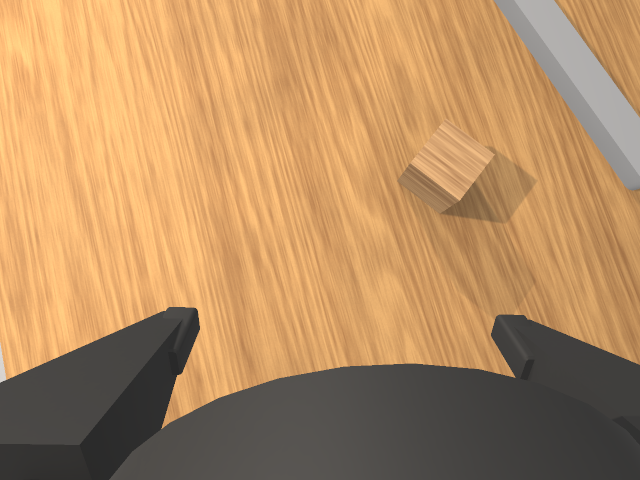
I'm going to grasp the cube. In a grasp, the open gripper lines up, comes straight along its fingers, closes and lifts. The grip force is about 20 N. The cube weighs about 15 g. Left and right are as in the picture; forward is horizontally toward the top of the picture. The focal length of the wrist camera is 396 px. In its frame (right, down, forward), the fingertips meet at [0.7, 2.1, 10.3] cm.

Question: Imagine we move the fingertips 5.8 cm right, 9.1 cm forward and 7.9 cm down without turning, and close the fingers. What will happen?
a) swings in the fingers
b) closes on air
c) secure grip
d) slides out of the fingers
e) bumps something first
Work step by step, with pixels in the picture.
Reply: Open fingertips: [371, 122] and [523, 128]
Their height above the table: 2.7 cm
Way in: clear.
The fingers overlap it by 0.5 cm from their tips.
They meet a corner or a slope.
That's too steep for friction to hold.
Answer: d

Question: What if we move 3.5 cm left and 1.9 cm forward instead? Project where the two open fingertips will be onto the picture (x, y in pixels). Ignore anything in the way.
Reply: [68, 246] and [358, 254]

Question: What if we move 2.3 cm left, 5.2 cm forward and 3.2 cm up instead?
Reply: [45, 51] and [435, 66]
